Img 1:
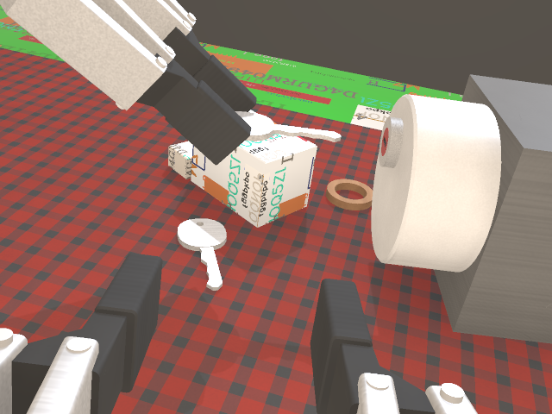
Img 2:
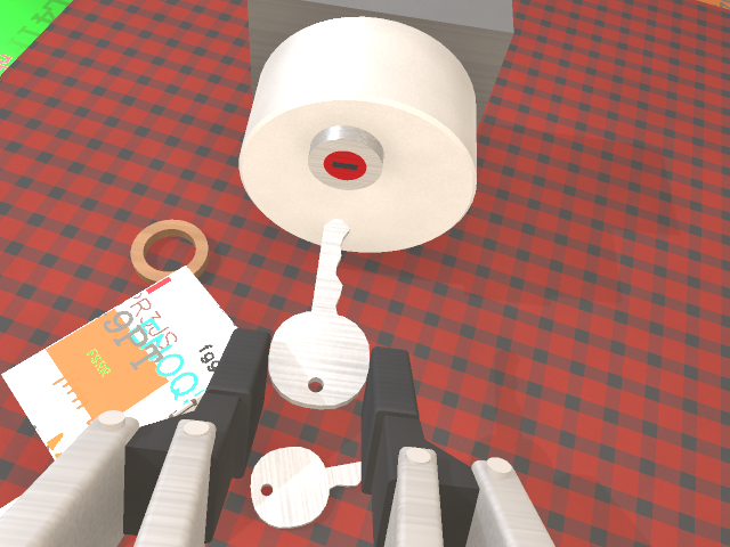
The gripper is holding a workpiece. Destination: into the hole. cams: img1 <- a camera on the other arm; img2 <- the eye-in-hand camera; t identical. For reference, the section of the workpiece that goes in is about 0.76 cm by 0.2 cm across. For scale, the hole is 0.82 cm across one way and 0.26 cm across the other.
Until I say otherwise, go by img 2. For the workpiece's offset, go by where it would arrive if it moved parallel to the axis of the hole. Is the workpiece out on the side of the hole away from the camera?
Yes
